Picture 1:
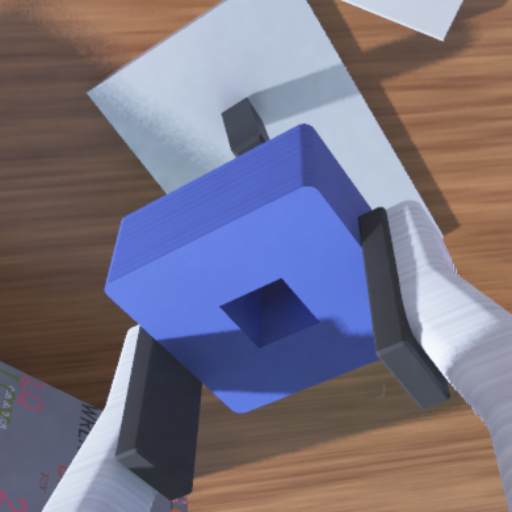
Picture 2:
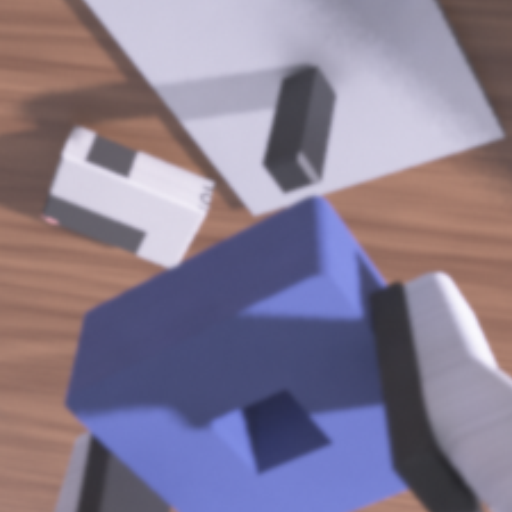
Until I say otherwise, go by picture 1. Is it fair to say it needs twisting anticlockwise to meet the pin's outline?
No

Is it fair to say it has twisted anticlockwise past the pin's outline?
Yes

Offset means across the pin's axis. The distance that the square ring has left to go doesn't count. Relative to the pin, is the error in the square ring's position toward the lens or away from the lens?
Away from the lens

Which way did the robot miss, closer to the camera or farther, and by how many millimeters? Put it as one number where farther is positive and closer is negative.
+1 mm

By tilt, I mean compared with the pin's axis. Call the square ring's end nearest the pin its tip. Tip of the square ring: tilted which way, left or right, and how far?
11° to the right

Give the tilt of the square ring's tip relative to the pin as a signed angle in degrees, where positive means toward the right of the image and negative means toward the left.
+11°

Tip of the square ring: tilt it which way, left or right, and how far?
11° to the left

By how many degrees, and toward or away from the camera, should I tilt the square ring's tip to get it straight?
8 degrees, away from the camera.

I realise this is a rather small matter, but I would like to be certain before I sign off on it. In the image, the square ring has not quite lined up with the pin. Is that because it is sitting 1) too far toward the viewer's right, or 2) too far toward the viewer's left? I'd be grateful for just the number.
2
